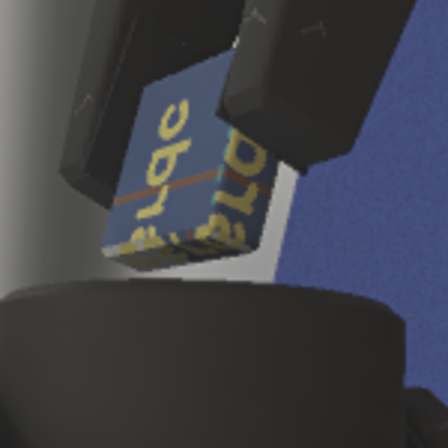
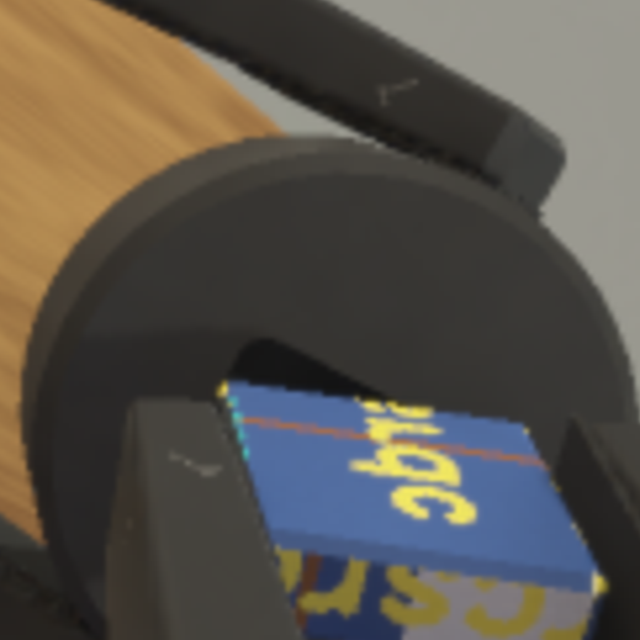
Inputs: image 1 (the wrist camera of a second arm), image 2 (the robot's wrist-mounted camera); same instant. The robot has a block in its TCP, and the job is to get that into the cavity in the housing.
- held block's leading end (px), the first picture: [173, 255]
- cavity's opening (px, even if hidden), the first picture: [177, 309]
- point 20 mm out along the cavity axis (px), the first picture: [184, 121]
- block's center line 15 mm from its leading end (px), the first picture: [207, 121]
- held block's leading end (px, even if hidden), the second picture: [362, 443]
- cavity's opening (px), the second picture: [365, 458]
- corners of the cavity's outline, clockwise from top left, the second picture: [252, 327], [542, 473], [477, 587], [189, 443]
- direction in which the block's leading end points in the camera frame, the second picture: [0.09, -0.37, 0.92]
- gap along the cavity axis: 5 mm
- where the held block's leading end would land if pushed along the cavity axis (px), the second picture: [345, 426]
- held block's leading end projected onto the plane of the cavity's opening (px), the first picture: [171, 305]

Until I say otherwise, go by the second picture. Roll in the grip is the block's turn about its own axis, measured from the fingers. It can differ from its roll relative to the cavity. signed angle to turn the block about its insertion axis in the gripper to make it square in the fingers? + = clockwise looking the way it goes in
-3°

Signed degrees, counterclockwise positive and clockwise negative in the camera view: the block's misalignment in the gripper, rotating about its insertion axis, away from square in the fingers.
-3°

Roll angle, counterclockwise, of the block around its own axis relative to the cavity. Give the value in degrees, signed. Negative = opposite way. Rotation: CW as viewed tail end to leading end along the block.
19

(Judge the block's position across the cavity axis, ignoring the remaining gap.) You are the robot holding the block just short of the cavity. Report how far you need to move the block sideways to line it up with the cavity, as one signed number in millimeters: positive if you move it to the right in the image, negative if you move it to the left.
+1 mm

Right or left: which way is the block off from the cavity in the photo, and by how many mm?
Left, 1 mm

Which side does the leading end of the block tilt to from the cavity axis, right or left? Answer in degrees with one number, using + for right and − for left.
3

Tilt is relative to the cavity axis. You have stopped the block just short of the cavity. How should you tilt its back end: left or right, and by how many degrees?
Right, 3°

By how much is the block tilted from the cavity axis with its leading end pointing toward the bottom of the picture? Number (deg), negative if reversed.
-13

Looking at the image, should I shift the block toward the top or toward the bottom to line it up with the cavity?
Shift it toward the bottom of the image.

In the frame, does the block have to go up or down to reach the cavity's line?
It has to go down in the frame.

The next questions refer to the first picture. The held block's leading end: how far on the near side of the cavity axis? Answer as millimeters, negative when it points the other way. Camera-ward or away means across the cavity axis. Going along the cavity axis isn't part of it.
3
